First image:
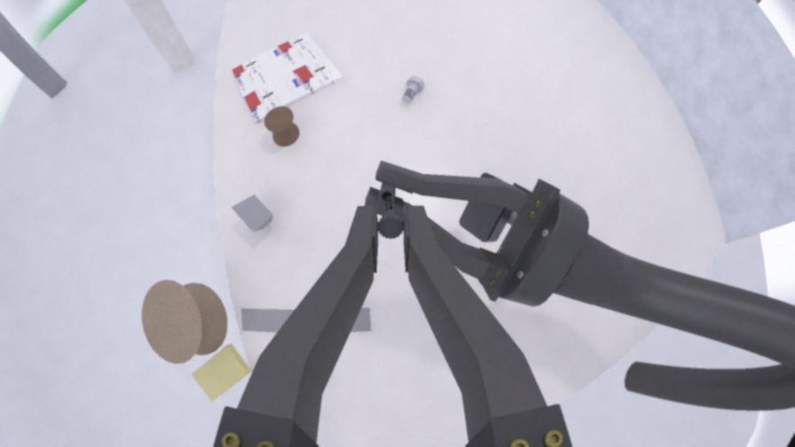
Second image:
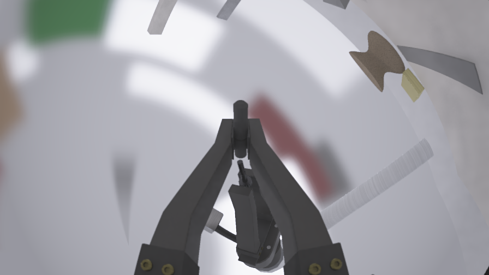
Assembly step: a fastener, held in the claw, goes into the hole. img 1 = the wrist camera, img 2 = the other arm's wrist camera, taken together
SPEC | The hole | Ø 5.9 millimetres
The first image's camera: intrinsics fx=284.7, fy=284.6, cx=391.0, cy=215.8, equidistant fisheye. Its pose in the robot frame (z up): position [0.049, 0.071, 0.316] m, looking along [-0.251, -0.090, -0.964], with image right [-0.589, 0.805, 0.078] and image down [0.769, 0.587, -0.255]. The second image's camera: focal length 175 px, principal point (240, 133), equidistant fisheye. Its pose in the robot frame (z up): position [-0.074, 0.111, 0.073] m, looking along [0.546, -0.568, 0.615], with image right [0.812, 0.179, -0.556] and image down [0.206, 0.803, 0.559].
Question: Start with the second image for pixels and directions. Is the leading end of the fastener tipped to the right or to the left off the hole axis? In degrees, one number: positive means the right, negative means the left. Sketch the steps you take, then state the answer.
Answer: Leading end at (239, 161)
20 mm back along its center line: (244, 178)
If it were straight, that would be at (239, 176)
The difference has a component of 4.3 px to the right
At about 1.15 px/mm, that's 4.3 / 1.15 = 3.7 mm
Its rear end leans asin(3.7 / 20) = 11° that way, so its leading end points to the left
Final answer: -11
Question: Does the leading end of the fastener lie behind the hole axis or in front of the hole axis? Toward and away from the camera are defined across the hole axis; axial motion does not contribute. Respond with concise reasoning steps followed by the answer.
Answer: The second image: leading end at (239, 161), hole at (240, 154)
The first image: leading end at (390, 199), hole at (386, 196)
Let g be the gap along the axis, d the offset away from the second image's camera, and s the offset to the right in the second image
s ≈ -0.9 mm
In the second image it looks 5.7 mm out along the axis: 0.69 g - 0.72 d = 5.7
In the first image it looks 2.2 mm across the axis (right is positive): -0.97 d - 0.25 s = 2.2
Solving: g = 6.1 mm, d = -2.0 mm
Final answer: in front
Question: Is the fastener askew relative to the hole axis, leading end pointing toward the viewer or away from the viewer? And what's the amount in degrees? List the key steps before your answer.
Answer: Leading end at (239, 161)
20 mm back along its center line: (244, 178)
If it were straight, that would be at (239, 176)
The difference has a component of 2.0 px toward the viewer
At about 0.92 px/mm, that's 2.0 / 0.92 = 2.2 mm
Its rear end leans asin(2.2 / 20) = 6° that way, so its leading end points away from the viewer
Final answer: 6 degrees away
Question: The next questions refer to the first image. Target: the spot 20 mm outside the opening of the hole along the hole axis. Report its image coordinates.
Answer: (385, 207)
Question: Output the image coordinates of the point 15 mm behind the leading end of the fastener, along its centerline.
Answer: (390, 214)
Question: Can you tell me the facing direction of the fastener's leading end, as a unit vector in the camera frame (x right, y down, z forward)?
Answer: [-0.01, -0.53, 0.85]
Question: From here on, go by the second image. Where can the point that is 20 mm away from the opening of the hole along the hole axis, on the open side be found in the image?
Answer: (240, 170)
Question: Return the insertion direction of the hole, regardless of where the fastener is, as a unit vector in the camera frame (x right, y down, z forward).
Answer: [0.00, -0.77, -0.63]
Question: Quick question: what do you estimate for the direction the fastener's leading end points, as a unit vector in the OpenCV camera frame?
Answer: [-0.19, -0.82, -0.53]
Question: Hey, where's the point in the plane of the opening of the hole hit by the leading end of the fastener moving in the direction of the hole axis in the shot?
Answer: (239, 156)
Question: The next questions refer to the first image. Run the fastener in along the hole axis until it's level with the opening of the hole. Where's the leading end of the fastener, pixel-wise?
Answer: (390, 196)
